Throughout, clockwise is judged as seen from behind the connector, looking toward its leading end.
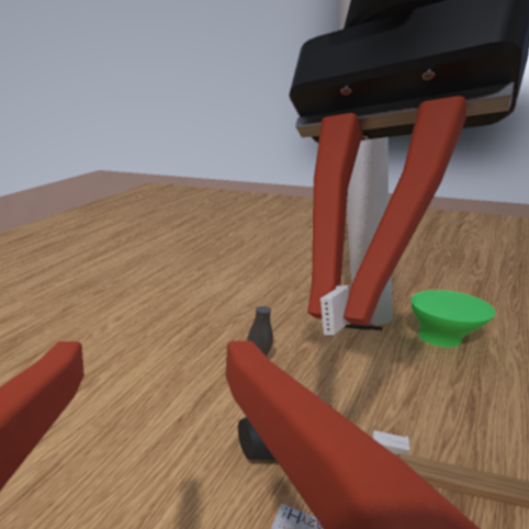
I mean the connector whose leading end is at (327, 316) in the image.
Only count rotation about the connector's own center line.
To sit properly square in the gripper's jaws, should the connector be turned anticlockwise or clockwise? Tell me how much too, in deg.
anticlockwise, 10 deg
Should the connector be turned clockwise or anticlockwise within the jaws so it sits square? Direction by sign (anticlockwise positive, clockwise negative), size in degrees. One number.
+10
